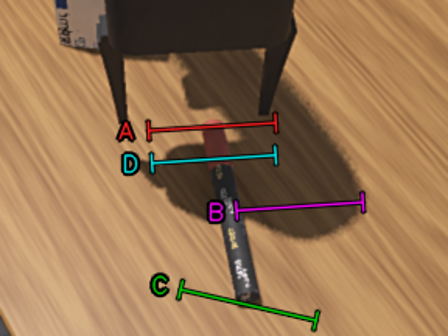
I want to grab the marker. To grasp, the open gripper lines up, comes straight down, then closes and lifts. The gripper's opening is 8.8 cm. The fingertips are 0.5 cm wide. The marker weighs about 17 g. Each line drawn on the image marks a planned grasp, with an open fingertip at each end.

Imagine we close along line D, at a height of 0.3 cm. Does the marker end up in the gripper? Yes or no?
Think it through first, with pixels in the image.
Open fingertips: (151, 163) and (275, 155)
Way in: clear.
The fingers overlap it by 1.3 cm from their tips.
Width at the pads: 1.6 cm
Once gripped, the pads press on it head-on.
Weight: about 17 g
Center of mass: (228, 206), 4.4 cm horizontally from the middle of where it's gripped
The pads can hold that.
Answer: Yes
